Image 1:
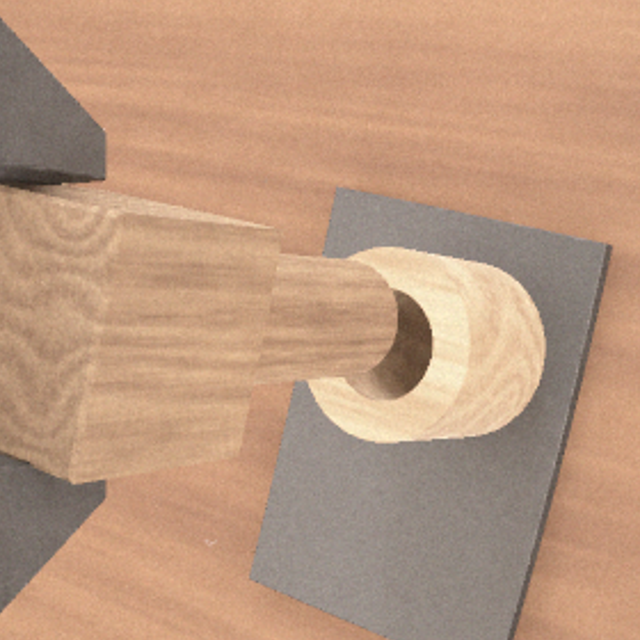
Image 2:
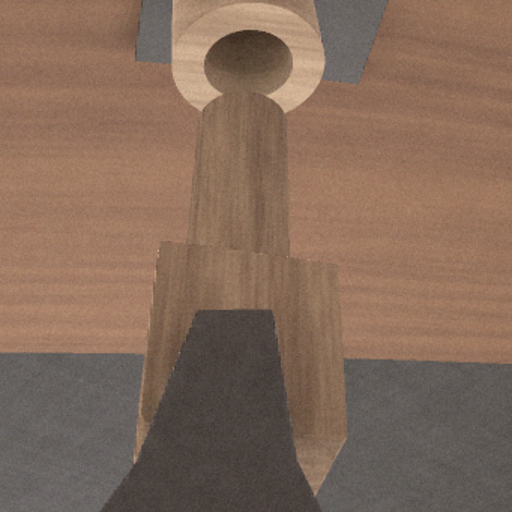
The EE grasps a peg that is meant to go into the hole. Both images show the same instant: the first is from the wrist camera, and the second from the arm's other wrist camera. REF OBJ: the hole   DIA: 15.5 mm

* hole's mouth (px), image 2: (248, 65)
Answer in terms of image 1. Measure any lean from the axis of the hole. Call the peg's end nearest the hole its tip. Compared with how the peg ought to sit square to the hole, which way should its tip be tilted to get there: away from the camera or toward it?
Toward it
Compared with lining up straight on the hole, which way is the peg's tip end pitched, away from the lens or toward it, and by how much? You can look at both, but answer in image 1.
Away from the lens, 5°
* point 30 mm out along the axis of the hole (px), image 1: (255, 336)
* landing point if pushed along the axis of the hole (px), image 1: (394, 322)
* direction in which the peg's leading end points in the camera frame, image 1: [0.62, 0.00, 0.79]
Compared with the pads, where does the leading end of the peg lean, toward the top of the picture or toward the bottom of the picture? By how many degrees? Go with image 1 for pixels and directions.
0°
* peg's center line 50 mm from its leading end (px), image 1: (105, 318)
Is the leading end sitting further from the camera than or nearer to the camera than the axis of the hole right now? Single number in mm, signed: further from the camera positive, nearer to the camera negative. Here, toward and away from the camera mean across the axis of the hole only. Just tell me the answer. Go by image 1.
-2
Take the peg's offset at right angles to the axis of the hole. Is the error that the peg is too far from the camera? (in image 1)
No
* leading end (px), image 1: (345, 317)
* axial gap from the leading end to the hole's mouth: 13 mm
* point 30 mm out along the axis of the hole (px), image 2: (260, 183)
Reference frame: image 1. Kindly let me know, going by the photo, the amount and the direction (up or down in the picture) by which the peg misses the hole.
Up, 3 mm
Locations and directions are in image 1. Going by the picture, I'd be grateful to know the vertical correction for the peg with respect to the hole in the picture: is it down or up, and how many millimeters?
Down, 3 mm
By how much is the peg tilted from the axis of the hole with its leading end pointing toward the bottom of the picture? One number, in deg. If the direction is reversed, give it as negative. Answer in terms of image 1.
-2
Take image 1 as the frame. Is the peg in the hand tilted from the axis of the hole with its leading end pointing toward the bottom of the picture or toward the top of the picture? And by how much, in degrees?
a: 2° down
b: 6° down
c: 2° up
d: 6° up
c
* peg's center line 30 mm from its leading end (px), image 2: (237, 256)
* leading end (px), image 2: (242, 126)
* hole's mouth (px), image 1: (382, 344)
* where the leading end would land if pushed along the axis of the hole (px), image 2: (239, 79)
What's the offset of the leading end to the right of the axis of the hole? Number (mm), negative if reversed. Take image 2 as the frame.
-2
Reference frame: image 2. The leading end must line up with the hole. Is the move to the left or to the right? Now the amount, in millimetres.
right, 2 mm
